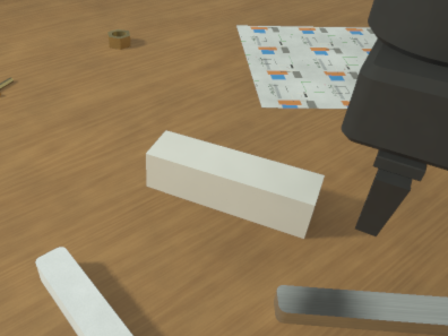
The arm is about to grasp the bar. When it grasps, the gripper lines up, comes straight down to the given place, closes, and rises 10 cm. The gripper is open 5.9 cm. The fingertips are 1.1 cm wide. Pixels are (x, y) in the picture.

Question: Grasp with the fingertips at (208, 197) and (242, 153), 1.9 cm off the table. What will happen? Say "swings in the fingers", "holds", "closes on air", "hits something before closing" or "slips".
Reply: holds
